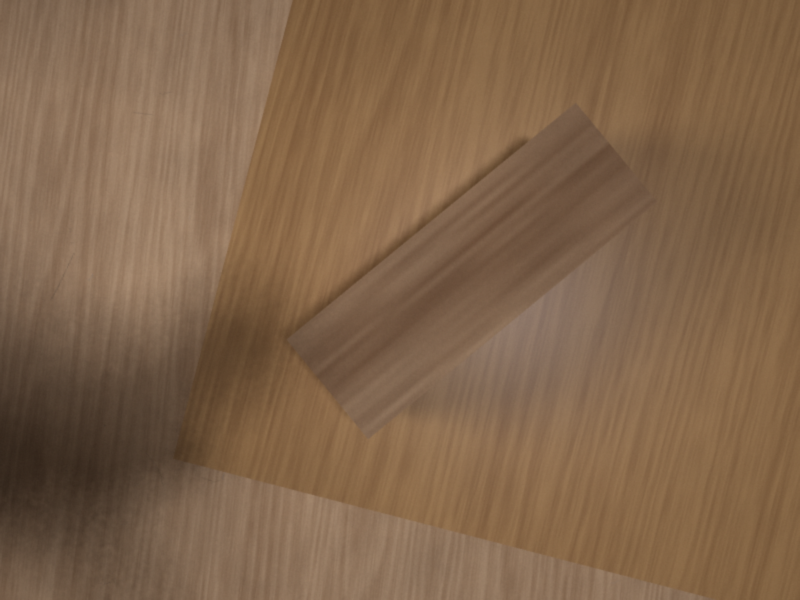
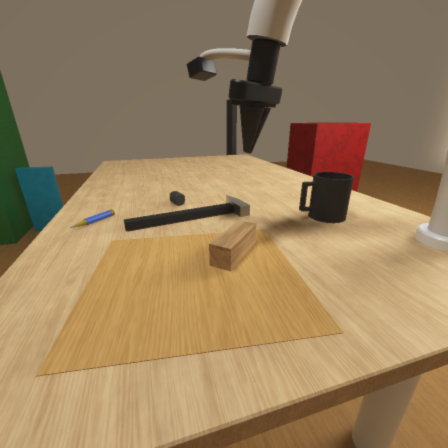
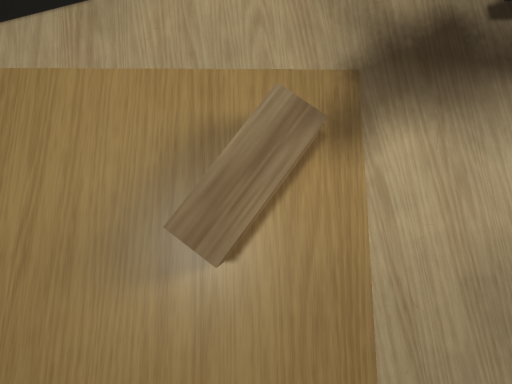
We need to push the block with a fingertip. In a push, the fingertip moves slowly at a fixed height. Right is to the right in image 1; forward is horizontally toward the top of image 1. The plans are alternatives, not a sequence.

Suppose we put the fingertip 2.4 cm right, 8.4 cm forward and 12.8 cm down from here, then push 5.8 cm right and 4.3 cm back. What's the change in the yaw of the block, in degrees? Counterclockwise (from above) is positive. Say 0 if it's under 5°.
-40

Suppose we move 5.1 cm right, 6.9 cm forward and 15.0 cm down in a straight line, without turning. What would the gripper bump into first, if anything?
The block

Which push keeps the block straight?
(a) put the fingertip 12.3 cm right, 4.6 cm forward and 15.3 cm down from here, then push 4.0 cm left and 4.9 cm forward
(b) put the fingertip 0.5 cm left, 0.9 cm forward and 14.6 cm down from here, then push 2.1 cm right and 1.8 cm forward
(b)

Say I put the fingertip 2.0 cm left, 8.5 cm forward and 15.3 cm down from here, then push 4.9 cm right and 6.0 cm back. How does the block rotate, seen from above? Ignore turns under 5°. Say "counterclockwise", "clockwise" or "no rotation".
counterclockwise

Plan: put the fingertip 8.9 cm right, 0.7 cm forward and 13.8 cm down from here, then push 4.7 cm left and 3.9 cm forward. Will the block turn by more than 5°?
Yes

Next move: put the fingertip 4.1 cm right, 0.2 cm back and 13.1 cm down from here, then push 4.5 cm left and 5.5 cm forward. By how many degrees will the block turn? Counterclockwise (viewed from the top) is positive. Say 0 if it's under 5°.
-48

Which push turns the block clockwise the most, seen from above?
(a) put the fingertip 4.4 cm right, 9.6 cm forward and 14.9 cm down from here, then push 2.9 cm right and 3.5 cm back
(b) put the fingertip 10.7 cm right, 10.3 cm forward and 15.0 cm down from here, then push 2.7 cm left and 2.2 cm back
(a)

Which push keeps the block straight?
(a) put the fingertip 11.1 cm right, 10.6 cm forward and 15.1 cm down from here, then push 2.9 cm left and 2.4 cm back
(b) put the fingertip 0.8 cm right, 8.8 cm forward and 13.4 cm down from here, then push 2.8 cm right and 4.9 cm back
(a)

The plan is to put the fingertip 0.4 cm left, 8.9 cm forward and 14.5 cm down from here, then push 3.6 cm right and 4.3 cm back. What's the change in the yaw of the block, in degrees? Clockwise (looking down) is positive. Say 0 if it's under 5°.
-20

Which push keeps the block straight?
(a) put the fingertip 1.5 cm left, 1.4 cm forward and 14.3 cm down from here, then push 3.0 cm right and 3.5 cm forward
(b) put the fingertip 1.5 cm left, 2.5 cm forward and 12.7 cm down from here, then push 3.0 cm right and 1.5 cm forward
(b)
